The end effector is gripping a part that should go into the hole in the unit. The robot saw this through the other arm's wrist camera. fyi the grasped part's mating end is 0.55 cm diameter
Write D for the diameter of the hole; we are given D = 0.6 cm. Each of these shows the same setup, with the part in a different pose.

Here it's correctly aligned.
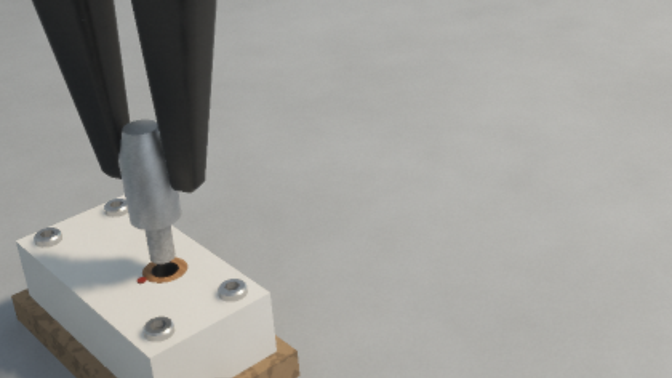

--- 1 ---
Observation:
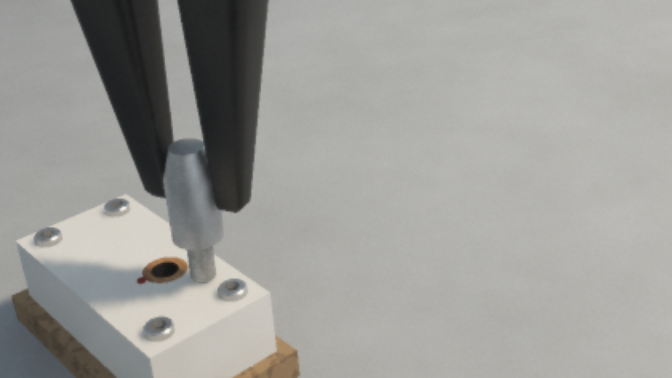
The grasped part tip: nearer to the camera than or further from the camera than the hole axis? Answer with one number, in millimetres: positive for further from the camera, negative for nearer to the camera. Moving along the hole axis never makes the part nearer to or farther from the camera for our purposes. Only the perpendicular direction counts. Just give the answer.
-6

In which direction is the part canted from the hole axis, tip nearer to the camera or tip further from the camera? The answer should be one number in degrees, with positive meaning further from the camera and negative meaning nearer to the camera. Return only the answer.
1.1

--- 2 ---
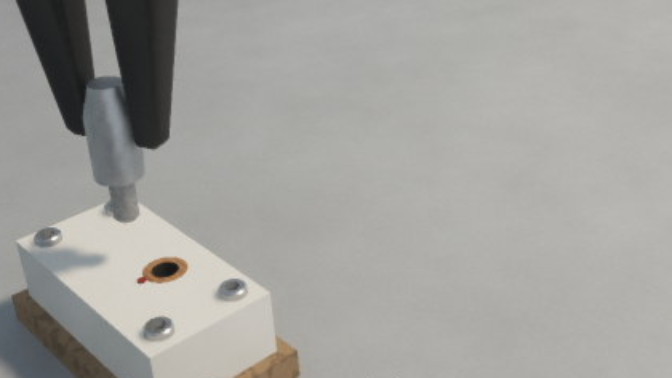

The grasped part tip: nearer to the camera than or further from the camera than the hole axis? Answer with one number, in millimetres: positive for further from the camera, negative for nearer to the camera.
6

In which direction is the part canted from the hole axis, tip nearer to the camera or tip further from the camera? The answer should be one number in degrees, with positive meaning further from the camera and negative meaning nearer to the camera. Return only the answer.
0.0
